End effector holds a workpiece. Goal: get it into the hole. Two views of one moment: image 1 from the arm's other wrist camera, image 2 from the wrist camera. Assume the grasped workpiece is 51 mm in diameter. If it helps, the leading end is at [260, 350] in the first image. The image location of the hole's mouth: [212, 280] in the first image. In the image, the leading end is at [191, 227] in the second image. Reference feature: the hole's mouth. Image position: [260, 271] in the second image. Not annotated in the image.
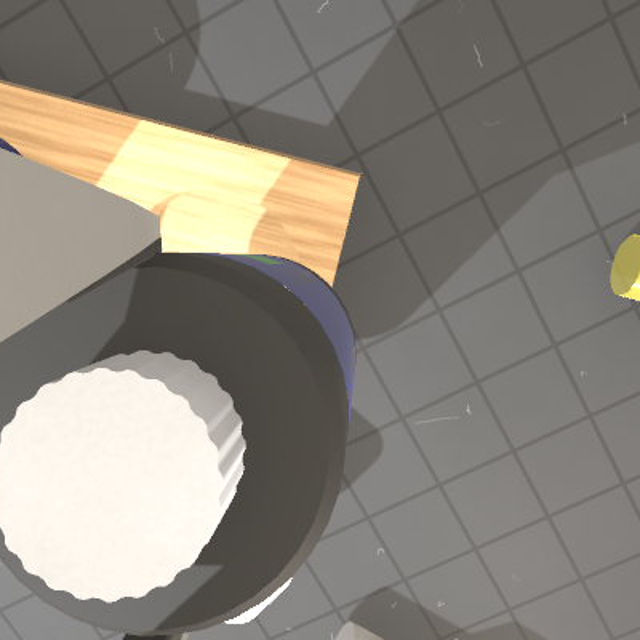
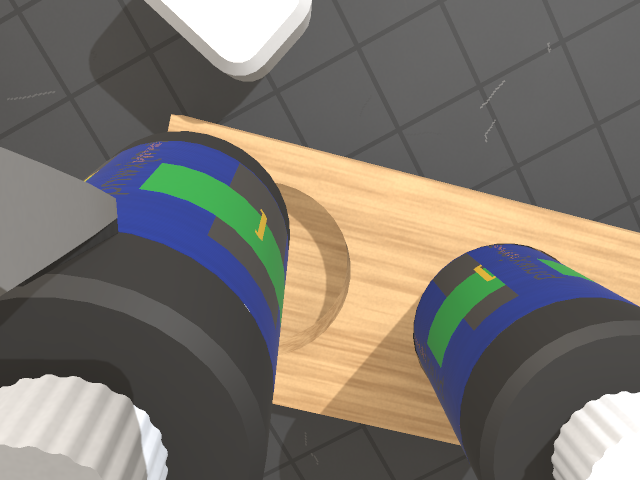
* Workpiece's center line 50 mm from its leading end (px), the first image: [210, 394]
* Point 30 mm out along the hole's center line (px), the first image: [176, 310]
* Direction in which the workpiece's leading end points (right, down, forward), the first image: [0.01, 0.00, 1.00]
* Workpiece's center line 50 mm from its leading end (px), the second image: [135, 331]
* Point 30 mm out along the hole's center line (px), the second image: [251, 303]
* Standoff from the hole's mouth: 14.6 mm
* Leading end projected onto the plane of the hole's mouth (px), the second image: [200, 218]
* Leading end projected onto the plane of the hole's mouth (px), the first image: [270, 332]
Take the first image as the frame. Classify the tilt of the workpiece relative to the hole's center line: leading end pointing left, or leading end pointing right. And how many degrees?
Left, 1°
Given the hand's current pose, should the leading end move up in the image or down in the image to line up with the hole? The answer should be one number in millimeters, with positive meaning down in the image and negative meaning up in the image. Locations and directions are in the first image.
-15.5
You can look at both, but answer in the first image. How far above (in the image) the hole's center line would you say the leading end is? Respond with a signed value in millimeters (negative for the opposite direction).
-15.5
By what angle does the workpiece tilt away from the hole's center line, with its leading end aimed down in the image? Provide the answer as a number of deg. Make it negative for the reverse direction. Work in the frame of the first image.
+11
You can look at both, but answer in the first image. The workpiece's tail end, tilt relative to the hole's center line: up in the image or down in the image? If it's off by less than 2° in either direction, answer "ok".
Up
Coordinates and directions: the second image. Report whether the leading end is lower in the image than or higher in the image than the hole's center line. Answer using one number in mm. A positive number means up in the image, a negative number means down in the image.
+15.5
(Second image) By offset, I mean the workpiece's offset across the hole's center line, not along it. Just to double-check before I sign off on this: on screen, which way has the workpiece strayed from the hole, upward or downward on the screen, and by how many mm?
Upward, 15.5 mm
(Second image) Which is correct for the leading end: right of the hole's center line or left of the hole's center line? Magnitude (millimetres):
Left, 16.3 mm
